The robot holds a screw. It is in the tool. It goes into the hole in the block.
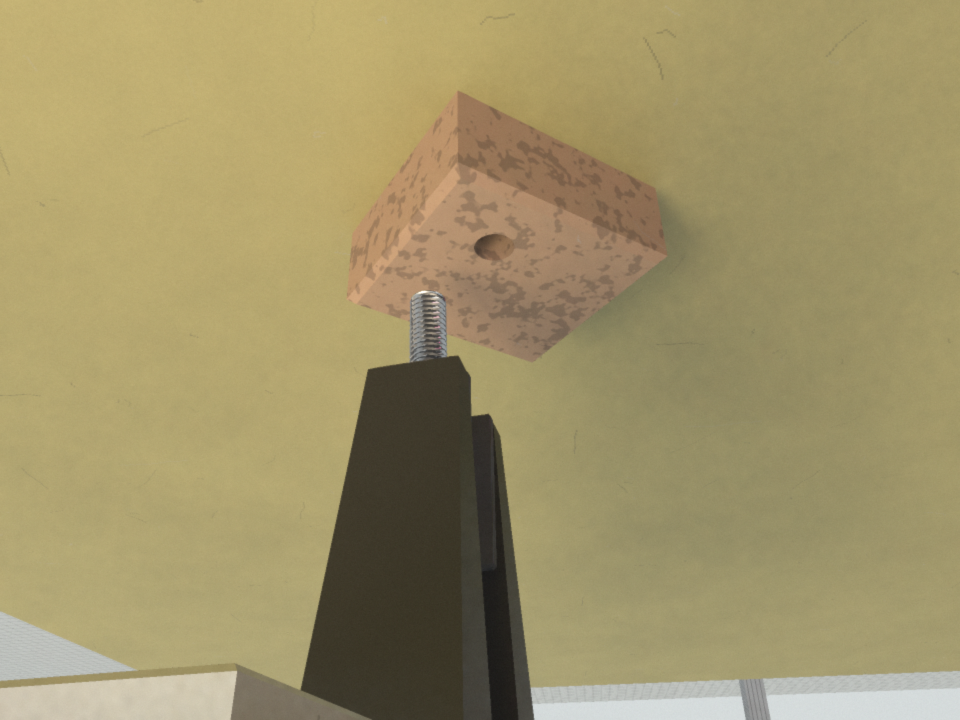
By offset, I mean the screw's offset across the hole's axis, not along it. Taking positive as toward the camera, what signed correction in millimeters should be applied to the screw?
+2.7 mm
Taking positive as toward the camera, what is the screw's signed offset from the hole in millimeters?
-2.7 mm
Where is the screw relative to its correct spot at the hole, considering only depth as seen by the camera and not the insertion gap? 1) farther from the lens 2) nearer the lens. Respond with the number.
1
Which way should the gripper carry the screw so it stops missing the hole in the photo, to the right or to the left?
It should carry it to the right.
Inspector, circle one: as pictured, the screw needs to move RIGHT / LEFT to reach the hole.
Right
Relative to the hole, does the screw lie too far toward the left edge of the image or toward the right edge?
It lies too far toward the left edge.
